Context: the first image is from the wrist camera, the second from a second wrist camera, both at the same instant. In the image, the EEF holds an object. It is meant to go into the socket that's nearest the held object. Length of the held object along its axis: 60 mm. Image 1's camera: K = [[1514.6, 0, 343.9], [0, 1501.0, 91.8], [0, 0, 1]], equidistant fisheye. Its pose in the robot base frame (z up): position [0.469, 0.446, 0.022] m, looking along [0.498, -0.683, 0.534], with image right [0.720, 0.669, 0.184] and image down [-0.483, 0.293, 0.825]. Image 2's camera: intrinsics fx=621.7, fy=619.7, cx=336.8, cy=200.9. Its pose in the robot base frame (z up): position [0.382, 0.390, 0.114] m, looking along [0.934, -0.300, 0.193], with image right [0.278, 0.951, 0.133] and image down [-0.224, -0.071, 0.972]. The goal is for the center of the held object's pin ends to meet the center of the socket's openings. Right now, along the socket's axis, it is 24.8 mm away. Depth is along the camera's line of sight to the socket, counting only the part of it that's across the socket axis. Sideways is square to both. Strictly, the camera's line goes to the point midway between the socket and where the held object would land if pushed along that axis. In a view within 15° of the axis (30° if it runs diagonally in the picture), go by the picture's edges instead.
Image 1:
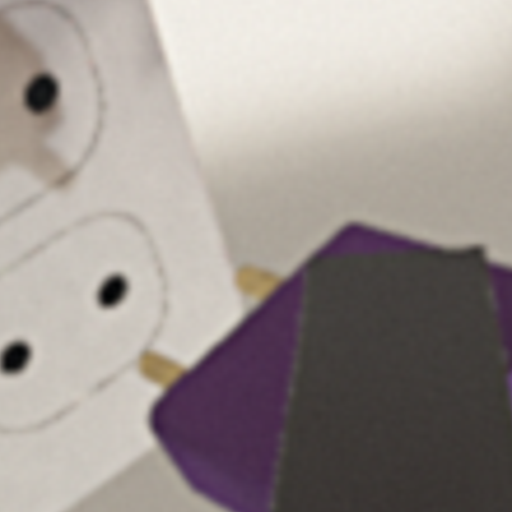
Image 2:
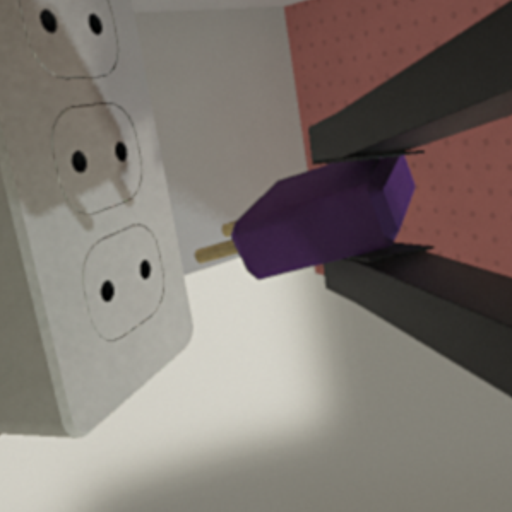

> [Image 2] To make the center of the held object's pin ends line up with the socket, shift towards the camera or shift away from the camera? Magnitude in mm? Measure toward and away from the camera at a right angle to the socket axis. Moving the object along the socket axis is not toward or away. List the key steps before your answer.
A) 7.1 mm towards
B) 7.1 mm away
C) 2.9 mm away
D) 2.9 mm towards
Image 2: tip at (211,243), socket at (127,279)
Image 1: tip at (197,320), socket at (64,324)
Let g be the gap along the axis, d the offset away from image 2's camera, and s the offset downward in image 2
s ≈ -9.7 mm
In image 2 it looks 23.9 mm out along the axis: 0.81 g + 0.59 d + 0.02 s = 23.9
In image 1 it looks -11.7 mm across the axis (down is positive): -0.75 d + 0.66 s = -11.7
Solving: g = 24.6 mm, d = 7.1 mm
Answer: A

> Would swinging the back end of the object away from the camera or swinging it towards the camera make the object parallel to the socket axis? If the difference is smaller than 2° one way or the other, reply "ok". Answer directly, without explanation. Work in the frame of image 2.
Away

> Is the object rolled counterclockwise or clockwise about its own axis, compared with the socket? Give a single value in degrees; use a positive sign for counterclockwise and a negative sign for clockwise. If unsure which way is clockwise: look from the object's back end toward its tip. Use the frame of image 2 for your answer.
+8

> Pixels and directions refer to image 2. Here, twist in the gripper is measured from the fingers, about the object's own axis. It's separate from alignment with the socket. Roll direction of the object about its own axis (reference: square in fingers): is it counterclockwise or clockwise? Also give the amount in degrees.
Counterclockwise, 16°

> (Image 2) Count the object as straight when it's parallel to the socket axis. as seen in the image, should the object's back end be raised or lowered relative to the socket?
it should be lowered.

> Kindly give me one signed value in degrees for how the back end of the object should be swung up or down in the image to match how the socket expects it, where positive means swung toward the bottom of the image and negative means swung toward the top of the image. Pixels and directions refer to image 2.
+11°
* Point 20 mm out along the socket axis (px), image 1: (139,380)
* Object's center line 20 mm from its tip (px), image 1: (280,356)
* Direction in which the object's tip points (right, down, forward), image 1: [-0.62, -0.12, 0.78]
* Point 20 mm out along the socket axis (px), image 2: (186,277)
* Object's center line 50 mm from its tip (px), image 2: (365,198)
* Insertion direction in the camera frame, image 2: [-0.95, 0.07, 0.30]
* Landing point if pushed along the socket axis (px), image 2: (140,247)
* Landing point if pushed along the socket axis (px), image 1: (99,256)
